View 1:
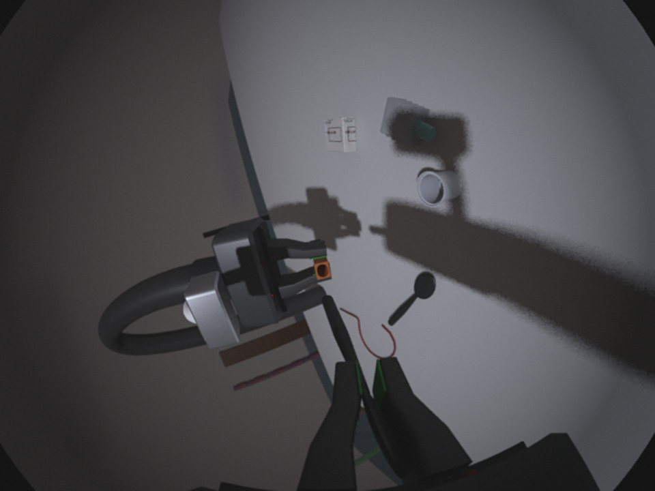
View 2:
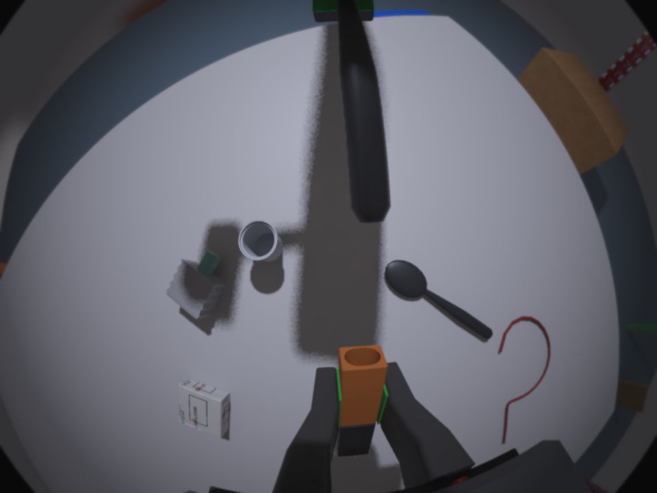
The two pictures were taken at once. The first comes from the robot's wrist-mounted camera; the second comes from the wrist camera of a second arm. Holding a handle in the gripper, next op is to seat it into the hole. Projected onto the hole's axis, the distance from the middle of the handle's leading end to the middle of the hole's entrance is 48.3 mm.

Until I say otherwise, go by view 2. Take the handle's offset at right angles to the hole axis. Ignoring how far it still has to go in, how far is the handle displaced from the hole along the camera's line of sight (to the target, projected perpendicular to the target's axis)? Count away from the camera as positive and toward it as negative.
-1.9 mm

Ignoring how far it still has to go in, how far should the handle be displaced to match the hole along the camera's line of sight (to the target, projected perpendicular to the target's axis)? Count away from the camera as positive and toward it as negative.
+1.9 mm

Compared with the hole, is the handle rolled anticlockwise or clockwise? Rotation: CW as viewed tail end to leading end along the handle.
Anticlockwise

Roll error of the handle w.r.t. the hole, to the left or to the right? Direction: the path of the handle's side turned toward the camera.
Right

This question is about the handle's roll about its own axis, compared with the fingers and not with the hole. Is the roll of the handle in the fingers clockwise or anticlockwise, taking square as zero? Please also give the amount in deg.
Anticlockwise, 20°

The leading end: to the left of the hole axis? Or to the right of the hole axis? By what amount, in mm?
Right, 0.5 mm

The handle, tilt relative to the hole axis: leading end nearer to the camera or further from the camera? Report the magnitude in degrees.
Nearer, 3°

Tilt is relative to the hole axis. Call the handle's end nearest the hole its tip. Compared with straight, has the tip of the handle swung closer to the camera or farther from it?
closer

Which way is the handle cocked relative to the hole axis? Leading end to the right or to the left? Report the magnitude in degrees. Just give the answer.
Right, 4°

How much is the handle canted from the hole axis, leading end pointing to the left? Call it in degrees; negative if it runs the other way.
-4
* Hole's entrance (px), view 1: (322, 270)
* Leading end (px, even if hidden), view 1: (327, 299)
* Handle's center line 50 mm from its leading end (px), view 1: (343, 340)
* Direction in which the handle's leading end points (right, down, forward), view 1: [-0.17, -0.23, 0.96]
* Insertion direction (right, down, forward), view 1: [-0.11, -0.30, 0.95]
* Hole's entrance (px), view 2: (362, 356)
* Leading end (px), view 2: (371, 221)
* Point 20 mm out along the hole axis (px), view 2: (366, 309)
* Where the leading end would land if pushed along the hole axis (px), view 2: (363, 359)
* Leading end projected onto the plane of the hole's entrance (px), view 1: (320, 271)

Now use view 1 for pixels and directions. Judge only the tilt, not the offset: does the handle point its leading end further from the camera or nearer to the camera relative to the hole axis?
Further

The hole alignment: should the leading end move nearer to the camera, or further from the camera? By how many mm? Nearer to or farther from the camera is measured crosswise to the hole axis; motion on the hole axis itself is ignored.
0.0 mm
